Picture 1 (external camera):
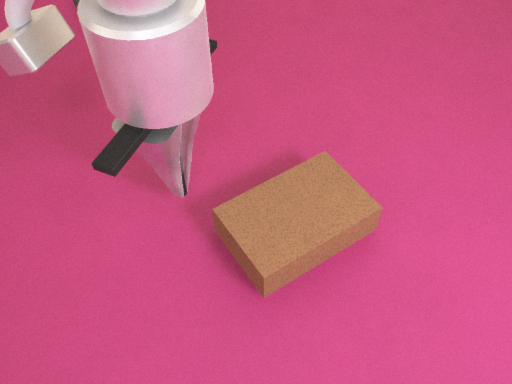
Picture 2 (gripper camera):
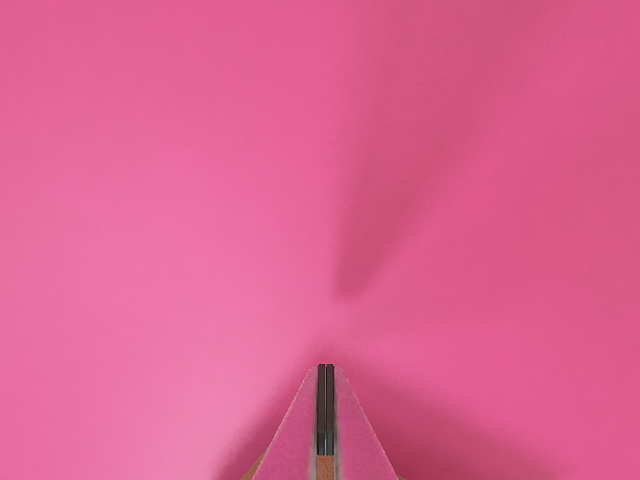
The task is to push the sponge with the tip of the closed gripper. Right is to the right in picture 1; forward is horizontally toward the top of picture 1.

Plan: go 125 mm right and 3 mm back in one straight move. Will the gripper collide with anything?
Yes
